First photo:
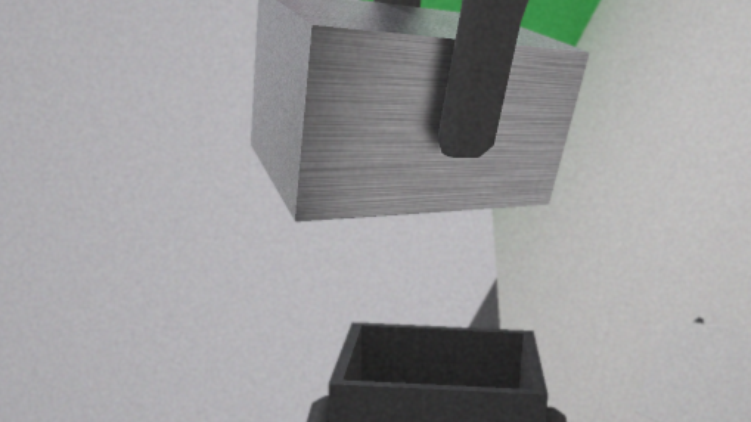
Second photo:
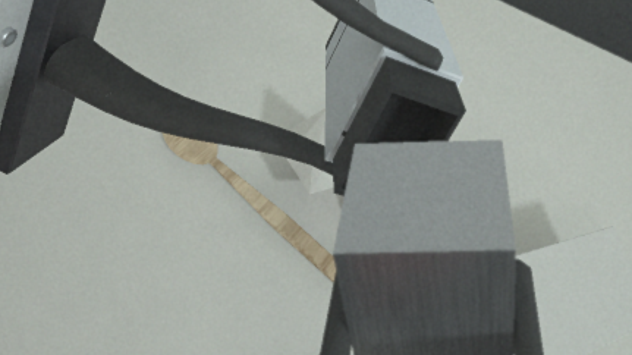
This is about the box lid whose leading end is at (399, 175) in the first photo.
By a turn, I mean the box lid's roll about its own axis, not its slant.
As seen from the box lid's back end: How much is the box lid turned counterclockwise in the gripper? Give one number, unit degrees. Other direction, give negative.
3

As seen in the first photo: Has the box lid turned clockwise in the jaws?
no

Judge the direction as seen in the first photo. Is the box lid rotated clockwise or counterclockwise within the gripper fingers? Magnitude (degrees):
3° counterclockwise

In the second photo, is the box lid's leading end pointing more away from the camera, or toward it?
away
